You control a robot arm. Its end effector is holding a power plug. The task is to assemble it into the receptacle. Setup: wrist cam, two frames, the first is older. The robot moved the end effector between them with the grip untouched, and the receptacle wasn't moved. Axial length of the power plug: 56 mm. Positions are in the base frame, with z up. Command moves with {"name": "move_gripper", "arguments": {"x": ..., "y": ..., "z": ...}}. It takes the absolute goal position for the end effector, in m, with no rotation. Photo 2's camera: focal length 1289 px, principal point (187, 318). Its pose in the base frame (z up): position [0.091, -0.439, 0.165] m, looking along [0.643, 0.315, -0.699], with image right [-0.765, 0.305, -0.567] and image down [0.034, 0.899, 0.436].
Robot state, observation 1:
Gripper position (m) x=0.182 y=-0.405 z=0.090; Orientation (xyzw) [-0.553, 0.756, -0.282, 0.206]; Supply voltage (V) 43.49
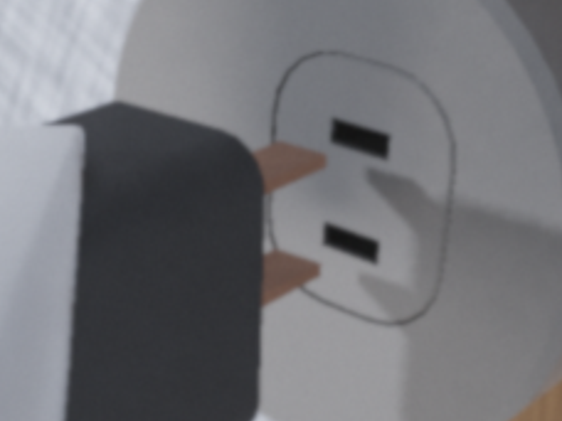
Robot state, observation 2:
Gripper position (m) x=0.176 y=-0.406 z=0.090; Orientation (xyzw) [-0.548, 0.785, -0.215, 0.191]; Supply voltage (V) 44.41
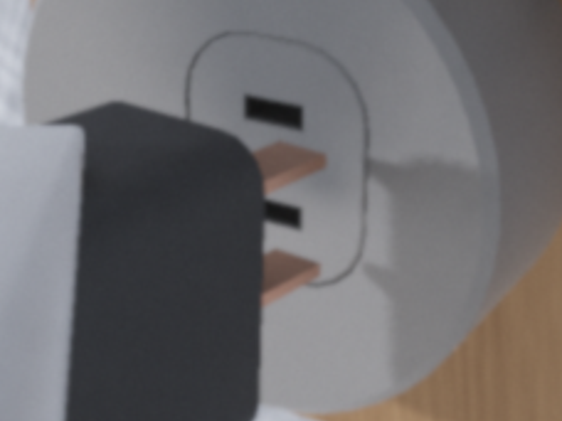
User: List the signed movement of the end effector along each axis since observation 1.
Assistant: x=-0.006 y=-0.001 z=0.000

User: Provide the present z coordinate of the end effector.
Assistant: 0.090
